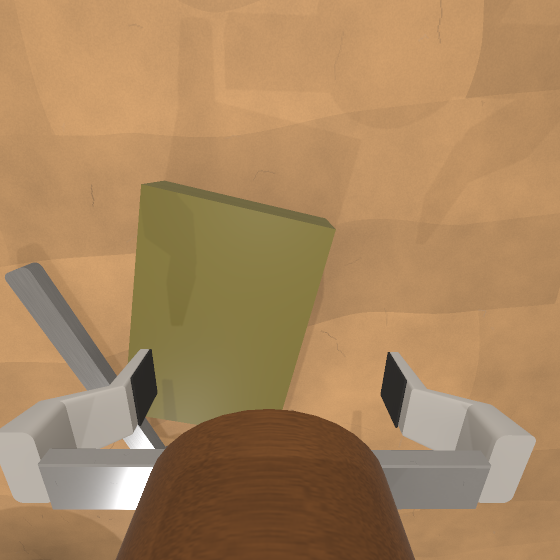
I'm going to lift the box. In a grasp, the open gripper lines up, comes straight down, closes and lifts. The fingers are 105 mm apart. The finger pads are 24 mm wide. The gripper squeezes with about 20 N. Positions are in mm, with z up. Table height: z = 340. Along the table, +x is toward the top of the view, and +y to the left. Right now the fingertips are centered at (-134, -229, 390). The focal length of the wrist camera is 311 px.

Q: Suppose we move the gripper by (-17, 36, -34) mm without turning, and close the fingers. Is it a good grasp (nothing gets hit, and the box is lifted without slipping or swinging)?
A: Yes

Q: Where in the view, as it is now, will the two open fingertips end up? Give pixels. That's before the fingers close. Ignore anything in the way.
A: (117, 360) and (300, 362)

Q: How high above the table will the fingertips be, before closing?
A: 16 mm

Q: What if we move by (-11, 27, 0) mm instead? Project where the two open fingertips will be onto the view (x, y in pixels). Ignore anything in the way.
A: (99, 392) and (324, 394)

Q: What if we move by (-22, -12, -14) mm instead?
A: (193, 389) and (391, 391)

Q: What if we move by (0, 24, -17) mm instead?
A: (118, 350) and (325, 353)

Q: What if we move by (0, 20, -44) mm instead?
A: (147, 325) and (326, 327)

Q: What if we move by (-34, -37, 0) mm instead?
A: (239, 427) and (449, 428)
